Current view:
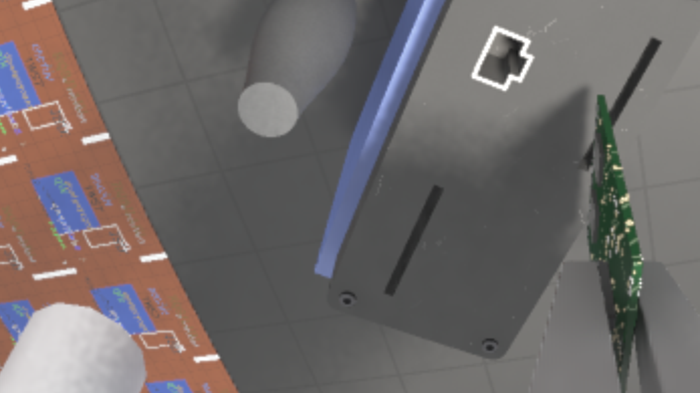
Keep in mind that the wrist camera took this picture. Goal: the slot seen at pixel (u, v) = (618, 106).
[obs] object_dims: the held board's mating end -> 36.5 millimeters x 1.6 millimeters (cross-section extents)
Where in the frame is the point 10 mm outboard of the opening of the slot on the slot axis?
(623, 127)

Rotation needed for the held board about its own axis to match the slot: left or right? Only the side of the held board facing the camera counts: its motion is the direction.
right

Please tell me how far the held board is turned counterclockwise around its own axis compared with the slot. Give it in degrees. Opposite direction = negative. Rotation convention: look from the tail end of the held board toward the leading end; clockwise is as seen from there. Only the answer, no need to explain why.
23.0

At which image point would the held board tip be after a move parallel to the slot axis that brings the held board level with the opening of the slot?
(591, 146)

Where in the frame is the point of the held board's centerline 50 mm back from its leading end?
(619, 304)

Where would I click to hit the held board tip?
(595, 166)

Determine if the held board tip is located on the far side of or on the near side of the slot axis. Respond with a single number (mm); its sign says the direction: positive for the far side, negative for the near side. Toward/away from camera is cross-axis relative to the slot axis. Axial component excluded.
9.1

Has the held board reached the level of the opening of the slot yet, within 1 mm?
no

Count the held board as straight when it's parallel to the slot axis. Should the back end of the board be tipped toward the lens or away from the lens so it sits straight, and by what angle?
Away from the lens, 2.0°
